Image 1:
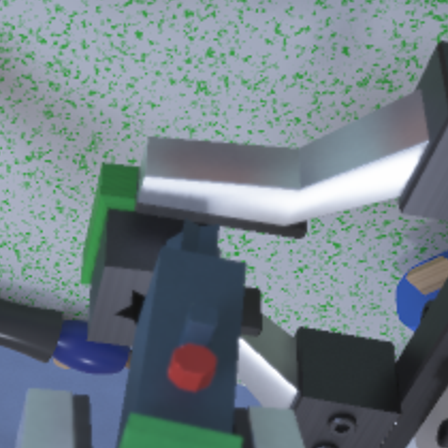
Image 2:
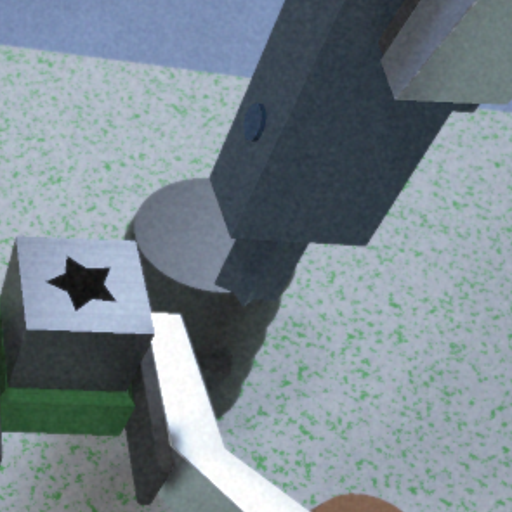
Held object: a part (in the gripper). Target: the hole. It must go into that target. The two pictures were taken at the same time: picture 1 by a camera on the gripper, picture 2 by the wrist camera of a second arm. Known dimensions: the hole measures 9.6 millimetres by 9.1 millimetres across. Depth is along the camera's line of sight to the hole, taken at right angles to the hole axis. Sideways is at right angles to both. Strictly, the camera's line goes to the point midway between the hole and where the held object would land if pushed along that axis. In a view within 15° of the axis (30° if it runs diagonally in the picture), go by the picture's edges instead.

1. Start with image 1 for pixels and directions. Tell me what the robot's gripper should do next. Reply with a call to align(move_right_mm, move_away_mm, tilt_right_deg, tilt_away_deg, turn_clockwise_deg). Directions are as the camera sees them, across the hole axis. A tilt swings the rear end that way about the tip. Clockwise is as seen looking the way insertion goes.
align(-7.0, 17.8, 5, 2, -1)
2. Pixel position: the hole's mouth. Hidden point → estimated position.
(146, 311)
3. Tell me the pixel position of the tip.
(196, 238)
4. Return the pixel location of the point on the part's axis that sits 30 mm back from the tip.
(176, 393)
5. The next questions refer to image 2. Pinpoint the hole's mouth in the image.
(83, 283)
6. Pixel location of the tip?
(245, 286)
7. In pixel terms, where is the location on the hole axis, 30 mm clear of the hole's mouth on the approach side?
(152, 99)
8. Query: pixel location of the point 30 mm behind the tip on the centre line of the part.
(355, 77)
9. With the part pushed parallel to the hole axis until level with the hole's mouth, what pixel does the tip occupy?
(232, 307)
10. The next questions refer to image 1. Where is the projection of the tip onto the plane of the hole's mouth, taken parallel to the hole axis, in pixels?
(196, 218)
